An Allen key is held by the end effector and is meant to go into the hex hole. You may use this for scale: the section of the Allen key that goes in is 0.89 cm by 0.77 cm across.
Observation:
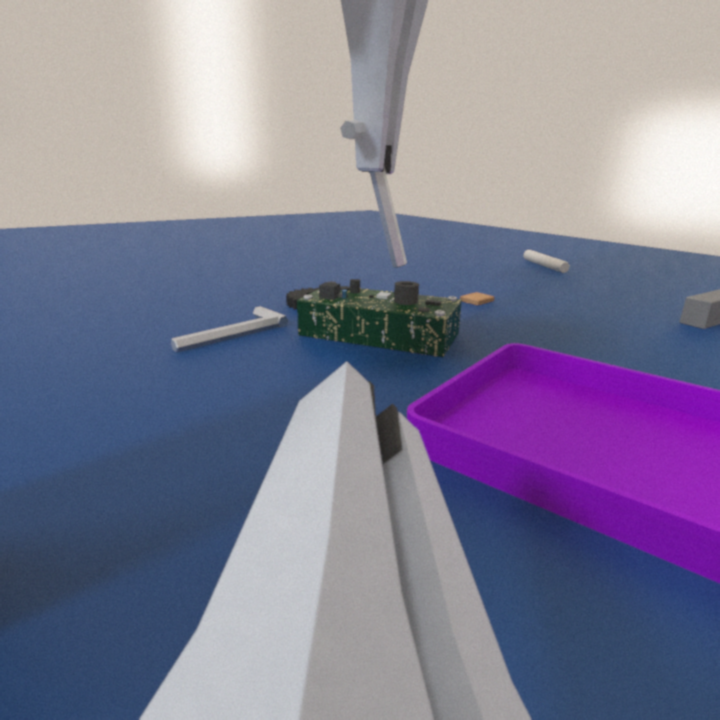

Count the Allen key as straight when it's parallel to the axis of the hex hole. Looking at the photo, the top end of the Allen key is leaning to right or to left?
left
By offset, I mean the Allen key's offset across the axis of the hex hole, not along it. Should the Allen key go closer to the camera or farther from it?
Farther
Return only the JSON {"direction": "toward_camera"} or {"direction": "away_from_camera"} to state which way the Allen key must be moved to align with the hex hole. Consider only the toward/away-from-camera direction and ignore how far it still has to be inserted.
{"direction": "away_from_camera"}
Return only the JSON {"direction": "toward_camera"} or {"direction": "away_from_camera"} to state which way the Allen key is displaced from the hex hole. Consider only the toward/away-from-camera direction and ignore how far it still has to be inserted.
{"direction": "toward_camera"}
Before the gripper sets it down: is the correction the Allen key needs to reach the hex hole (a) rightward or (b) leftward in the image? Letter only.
a
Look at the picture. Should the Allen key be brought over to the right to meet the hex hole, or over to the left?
right
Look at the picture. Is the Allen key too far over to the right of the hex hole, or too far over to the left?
left
